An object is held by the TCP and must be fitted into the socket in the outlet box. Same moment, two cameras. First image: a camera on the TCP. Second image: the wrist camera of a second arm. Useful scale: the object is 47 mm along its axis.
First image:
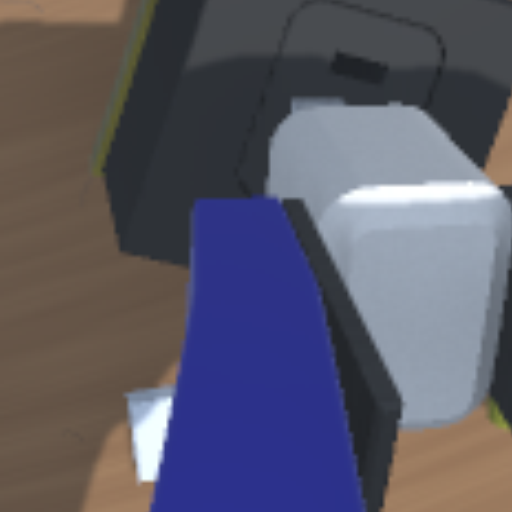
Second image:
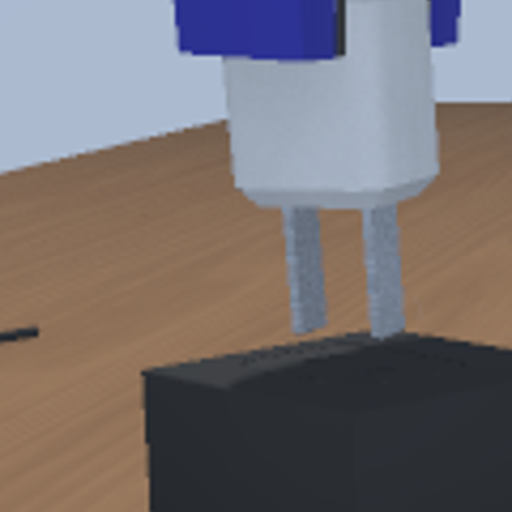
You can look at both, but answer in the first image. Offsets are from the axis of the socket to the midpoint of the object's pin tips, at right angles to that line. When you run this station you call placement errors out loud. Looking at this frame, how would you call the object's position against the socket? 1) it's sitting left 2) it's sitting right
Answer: 1
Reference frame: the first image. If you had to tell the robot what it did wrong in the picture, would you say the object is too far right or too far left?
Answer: I'd say it's too far left.
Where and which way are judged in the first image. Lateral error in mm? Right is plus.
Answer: -5.3 mm
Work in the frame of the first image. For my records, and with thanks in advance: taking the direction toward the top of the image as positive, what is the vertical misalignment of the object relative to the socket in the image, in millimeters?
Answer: -3.0 mm
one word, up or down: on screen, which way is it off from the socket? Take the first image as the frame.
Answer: down
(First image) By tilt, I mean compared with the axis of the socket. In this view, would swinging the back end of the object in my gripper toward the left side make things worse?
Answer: Yes
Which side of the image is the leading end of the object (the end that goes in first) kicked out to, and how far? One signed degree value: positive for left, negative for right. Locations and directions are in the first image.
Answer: -3°
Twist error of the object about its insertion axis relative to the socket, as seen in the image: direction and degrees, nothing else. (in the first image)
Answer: counterclockwise 16°
